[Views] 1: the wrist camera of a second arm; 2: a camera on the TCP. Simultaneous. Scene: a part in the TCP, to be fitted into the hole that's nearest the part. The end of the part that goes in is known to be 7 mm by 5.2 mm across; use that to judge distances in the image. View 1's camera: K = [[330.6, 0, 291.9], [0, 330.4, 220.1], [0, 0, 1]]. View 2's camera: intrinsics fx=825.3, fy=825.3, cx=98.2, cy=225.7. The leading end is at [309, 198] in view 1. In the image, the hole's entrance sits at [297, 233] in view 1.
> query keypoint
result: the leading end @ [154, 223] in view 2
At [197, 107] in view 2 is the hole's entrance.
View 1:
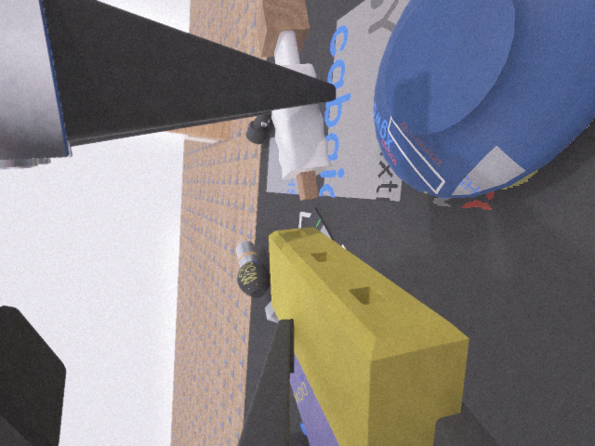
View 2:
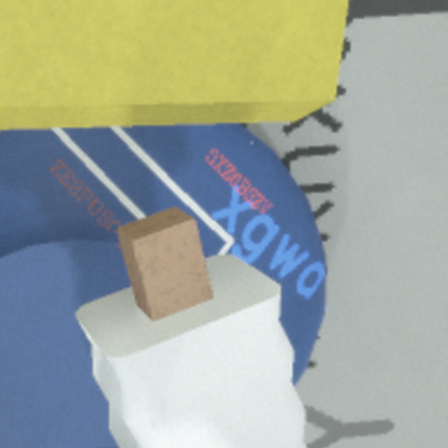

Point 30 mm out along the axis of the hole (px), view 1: [295, 147]
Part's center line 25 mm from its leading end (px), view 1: [297, 127]
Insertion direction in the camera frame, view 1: [0.03, 0.97, 0.24]
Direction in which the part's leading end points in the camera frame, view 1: [0.16, 0.99, -0.01]
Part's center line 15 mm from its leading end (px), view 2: [186, 350]
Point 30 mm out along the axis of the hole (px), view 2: [175, 392]
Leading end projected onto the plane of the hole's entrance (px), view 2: [162, 98]
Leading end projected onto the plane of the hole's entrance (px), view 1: [310, 233]

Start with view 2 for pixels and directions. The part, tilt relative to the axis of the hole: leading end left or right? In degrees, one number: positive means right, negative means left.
-16

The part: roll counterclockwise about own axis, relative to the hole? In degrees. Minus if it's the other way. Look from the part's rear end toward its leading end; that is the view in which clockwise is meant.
-3

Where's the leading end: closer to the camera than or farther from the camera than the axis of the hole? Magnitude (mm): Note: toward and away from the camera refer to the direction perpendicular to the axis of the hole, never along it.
3.2 mm farther

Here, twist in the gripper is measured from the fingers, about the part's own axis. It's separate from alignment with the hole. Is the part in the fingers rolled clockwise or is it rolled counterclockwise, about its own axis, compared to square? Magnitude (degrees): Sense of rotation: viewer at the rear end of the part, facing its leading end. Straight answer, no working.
19° clockwise

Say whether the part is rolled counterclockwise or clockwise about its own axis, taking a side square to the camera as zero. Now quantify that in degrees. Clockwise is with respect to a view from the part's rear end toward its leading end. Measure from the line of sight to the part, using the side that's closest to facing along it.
17° clockwise

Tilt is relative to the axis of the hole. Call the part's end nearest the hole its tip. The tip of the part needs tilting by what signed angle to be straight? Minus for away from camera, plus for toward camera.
-3°

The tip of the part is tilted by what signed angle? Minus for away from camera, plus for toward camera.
+3°
